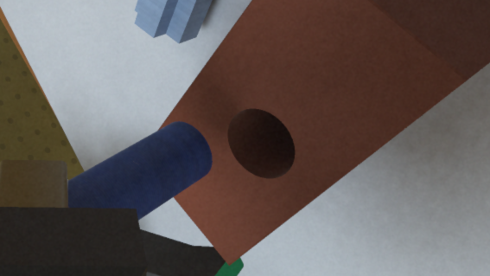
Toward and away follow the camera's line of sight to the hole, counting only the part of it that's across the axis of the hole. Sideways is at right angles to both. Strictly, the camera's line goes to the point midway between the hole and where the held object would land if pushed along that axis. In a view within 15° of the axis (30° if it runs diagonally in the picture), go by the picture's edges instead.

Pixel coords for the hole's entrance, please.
(259, 143)
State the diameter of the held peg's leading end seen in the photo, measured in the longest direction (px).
63
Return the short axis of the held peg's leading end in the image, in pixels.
41
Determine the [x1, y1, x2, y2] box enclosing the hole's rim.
[227, 108, 295, 178]
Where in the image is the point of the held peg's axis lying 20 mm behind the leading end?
(137, 180)
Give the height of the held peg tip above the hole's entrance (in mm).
19.7
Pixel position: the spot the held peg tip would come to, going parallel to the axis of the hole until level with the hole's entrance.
(228, 127)
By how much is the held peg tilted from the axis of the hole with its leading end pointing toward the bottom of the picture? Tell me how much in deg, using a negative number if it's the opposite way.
-2.1
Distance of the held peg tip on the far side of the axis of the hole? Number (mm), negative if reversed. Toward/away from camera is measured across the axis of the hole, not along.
6.4
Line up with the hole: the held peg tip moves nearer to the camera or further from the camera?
Nearer
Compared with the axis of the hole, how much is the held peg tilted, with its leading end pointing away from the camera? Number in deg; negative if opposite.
-2.7
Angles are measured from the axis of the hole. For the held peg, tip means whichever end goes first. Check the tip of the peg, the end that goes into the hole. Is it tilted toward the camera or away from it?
Toward the camera
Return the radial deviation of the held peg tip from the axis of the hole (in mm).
10.7
